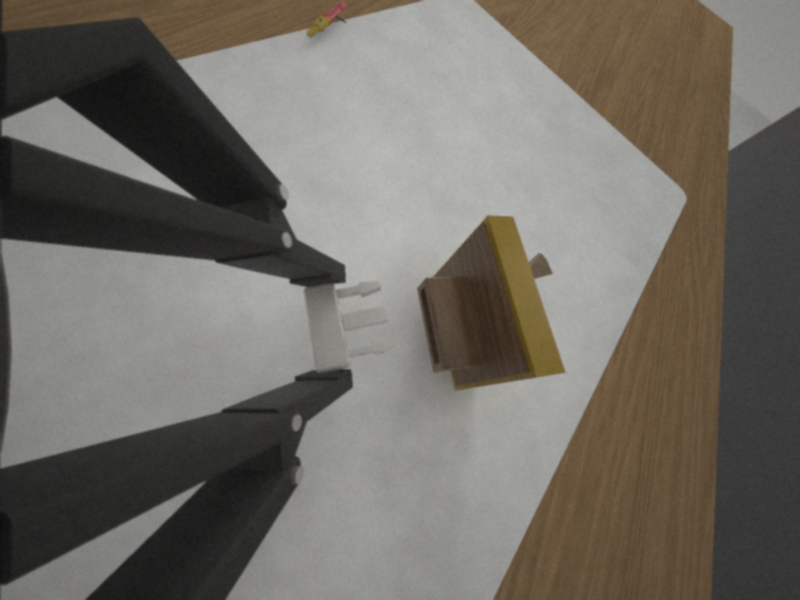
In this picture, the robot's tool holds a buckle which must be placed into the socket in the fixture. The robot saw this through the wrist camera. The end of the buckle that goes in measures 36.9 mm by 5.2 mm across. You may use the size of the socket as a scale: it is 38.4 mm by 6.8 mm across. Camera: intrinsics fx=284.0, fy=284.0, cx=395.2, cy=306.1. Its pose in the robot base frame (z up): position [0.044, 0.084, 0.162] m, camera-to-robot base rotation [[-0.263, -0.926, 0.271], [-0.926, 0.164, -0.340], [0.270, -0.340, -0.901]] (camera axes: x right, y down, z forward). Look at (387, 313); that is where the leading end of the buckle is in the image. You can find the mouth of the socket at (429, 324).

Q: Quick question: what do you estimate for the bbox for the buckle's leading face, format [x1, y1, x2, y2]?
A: [379, 280, 395, 348]

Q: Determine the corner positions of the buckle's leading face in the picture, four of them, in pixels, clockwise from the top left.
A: (379, 280), (395, 346), (394, 348), (379, 284)

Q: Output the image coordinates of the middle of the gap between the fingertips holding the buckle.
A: (329, 327)

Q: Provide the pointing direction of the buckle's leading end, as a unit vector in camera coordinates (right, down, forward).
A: [0.97, -0.21, 0.13]

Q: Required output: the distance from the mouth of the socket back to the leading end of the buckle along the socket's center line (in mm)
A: 20.1

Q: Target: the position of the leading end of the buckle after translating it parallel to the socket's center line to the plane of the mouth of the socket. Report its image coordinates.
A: (425, 311)

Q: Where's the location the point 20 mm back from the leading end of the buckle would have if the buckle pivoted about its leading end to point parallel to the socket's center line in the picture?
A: (345, 316)

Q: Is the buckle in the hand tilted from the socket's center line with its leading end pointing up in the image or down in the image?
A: up

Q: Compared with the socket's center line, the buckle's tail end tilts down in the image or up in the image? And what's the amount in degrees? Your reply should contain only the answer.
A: 8° down

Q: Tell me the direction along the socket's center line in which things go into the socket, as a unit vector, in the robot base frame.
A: [-0.12, -0.99, 0.00]

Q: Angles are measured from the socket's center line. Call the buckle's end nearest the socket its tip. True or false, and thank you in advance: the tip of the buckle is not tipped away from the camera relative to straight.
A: True

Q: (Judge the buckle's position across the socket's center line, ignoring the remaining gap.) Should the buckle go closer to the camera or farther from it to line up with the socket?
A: Closer

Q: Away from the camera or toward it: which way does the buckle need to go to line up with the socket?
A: toward

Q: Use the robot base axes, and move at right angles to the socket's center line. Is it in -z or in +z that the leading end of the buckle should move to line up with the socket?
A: +z

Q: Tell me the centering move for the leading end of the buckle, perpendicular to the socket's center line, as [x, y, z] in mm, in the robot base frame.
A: [-7.5, 0.9, 1.6]

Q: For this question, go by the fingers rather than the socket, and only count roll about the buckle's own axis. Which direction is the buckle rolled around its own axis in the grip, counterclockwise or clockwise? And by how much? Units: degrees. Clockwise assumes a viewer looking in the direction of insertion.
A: 13° counterclockwise
